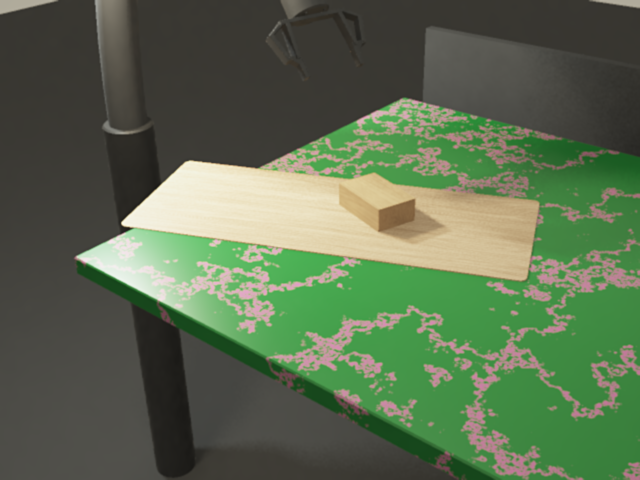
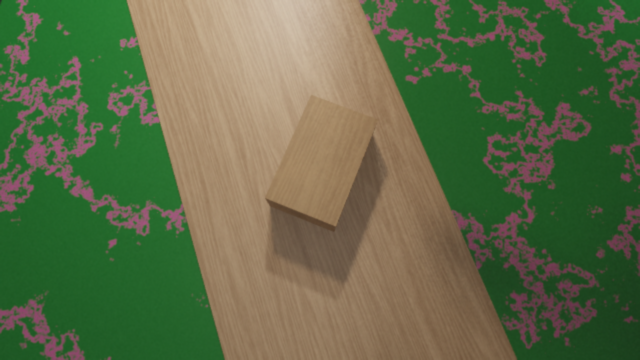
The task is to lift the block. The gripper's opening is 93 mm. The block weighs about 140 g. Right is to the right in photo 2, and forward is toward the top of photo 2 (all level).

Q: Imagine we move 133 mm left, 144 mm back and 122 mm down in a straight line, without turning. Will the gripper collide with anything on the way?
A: No
